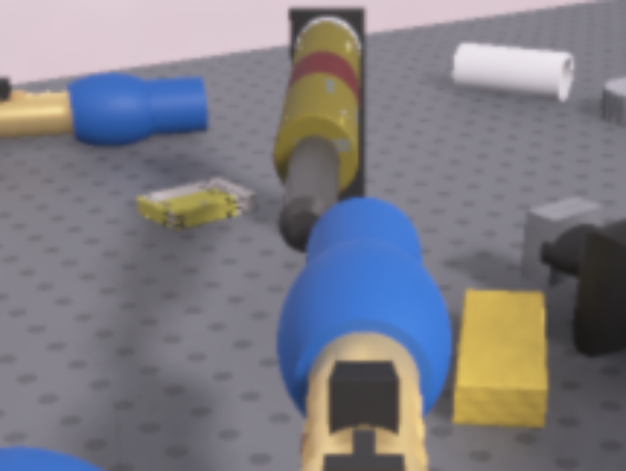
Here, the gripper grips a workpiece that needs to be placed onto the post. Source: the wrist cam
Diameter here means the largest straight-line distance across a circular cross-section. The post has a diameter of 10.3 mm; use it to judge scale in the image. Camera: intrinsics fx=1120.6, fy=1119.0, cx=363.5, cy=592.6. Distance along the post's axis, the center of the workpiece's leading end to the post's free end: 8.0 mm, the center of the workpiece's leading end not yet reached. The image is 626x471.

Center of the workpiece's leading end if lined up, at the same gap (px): [305, 245]
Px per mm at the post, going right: 5.7
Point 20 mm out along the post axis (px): [301, 271]
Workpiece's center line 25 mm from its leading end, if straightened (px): [363, 312]
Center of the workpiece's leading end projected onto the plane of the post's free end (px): [363, 237]
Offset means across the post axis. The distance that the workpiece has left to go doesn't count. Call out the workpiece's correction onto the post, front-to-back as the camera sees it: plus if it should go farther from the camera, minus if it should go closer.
-0.8 mm
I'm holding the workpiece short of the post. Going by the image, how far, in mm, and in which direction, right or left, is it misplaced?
10.1 mm, right
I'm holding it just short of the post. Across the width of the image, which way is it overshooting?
To the right.
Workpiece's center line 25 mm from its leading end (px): [363, 312]
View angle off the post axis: 19°
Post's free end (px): [307, 229]
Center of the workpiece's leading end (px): [363, 254]
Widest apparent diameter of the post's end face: 36 px
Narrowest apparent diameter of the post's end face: 35 px
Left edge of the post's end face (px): [289, 227]
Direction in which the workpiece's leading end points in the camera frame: [0.00, -0.60, 0.80]
